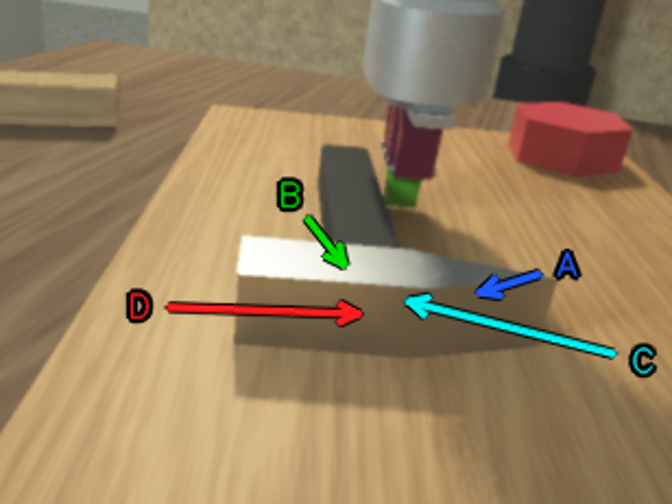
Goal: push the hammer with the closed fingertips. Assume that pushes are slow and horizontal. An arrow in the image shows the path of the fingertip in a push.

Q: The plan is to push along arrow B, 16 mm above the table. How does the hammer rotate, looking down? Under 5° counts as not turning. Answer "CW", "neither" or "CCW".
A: CW
